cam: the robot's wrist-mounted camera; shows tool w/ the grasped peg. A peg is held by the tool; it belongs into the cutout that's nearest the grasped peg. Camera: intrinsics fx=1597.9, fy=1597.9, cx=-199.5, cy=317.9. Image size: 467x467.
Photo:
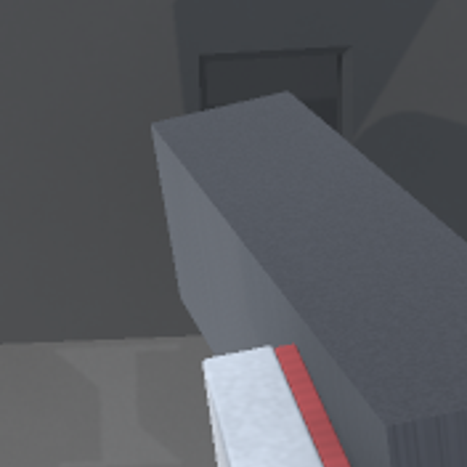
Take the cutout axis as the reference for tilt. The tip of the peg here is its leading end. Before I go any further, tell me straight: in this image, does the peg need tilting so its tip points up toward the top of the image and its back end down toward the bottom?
No

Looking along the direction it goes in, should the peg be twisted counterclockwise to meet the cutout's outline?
No.

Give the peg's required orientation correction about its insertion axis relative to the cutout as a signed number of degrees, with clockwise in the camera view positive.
9.9°

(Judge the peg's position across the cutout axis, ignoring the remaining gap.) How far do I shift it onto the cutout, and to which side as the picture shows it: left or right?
7.0 mm to the right

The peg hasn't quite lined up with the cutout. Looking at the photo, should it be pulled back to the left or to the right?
It should be pulled back to the right.

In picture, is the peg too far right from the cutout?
No

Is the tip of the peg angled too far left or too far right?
Too far left

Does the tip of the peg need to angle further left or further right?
Further right

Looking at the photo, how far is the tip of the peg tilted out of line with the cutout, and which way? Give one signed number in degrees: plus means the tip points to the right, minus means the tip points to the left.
-4.2°

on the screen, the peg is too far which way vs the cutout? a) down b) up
a

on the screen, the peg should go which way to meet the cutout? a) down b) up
b

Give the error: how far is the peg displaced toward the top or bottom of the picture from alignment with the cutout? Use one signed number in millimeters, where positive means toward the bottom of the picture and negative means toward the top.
+4.4 mm
